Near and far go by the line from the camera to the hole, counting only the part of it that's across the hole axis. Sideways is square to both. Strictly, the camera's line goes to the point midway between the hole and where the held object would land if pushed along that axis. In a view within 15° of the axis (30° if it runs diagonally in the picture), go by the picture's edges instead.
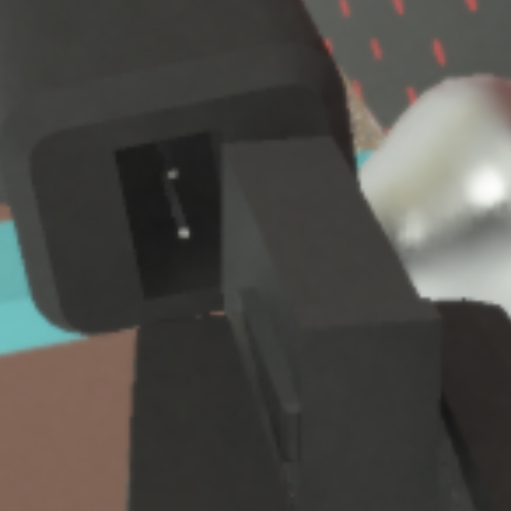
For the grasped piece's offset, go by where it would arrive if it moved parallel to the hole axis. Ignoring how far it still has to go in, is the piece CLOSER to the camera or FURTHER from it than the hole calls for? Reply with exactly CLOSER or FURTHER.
CLOSER

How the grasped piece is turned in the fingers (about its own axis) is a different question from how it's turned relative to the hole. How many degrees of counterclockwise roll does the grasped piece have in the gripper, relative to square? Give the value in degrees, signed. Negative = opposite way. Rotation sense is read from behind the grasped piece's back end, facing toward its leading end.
0

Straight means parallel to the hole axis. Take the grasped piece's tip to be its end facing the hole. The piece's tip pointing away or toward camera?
away

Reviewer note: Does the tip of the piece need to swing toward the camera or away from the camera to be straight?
The tip needs to swing 4° toward the camera.

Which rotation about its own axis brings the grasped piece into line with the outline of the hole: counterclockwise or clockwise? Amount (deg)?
counterclockwise, 9°

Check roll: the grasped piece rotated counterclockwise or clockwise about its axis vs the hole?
clockwise

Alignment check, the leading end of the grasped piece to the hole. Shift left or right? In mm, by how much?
left, 6.8 mm

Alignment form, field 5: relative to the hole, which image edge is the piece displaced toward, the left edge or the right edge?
Right edge

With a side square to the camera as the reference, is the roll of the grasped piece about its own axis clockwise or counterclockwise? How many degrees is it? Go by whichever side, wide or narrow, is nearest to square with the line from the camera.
clockwise, 21°
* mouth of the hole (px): (182, 216)
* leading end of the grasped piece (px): (275, 222)
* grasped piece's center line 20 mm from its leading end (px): (360, 410)
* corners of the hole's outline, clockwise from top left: (113, 150), (222, 128), (249, 280), (144, 300)
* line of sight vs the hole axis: 41°
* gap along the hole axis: 4.5 mm
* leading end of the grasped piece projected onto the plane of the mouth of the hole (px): (260, 184)
